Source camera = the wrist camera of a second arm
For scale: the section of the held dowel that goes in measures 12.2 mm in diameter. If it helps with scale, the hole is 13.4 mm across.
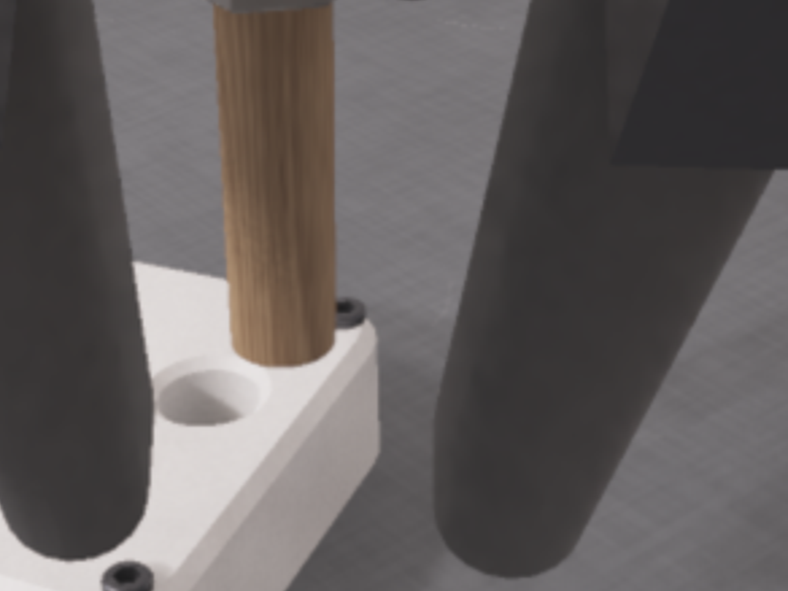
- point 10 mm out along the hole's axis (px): (201, 323)
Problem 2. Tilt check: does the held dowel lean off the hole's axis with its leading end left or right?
left
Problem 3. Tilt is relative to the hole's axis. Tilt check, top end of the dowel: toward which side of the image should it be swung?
Left
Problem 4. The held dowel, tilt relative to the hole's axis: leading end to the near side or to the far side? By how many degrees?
0°
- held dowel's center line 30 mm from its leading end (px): (275, 94)
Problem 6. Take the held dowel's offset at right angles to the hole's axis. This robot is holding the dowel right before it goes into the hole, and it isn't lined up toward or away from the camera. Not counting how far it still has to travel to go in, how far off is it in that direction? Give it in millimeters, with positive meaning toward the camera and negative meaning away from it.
+14.2 mm
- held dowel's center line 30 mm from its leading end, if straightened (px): (267, 96)
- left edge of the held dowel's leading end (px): (230, 343)
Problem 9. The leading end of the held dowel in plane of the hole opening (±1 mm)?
no
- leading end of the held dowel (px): (283, 339)
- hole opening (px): (207, 389)
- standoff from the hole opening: 0.0156 m
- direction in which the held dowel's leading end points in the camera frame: [0.05, 0.78, 0.63]
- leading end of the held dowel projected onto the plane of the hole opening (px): (290, 448)
